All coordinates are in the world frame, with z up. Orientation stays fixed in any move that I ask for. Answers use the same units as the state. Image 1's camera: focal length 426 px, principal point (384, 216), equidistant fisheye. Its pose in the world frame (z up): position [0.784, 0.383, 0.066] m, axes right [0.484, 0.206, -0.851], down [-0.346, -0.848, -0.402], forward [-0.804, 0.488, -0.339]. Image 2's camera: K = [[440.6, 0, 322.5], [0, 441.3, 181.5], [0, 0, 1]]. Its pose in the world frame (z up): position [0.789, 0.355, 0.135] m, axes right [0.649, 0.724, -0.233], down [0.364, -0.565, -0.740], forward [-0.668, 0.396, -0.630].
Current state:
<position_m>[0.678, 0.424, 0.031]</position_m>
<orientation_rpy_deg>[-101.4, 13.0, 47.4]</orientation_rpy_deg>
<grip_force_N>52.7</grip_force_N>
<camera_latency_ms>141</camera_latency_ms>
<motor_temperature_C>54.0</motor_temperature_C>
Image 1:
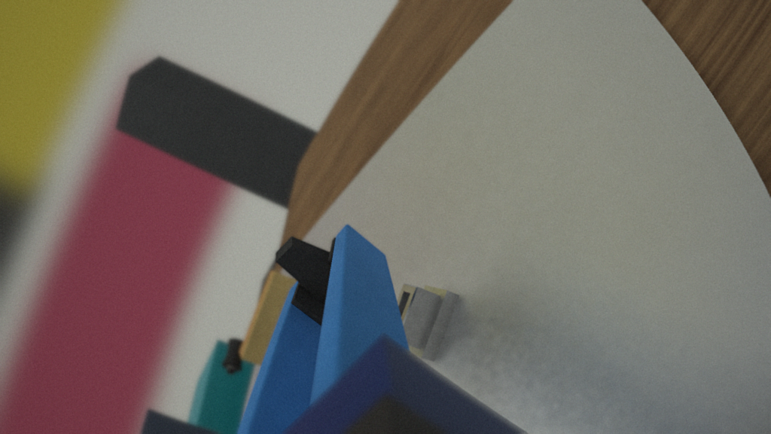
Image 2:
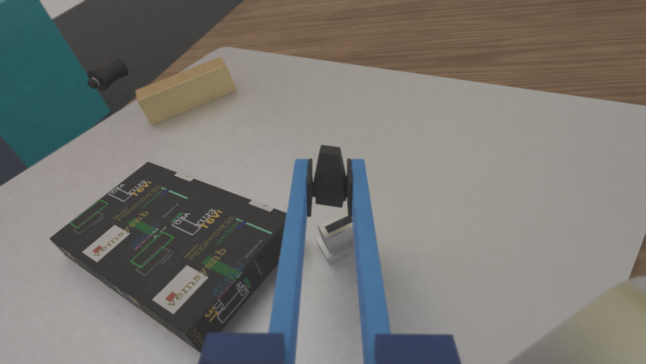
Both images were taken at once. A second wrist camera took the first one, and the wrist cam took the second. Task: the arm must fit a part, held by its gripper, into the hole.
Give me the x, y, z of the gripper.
[0.678, 0.424, 0.031]
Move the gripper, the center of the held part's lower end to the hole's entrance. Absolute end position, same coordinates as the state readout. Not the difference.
[0.682, 0.423, 0.022]
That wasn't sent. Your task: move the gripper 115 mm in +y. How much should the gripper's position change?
[0.000, 0.115, 0.000]
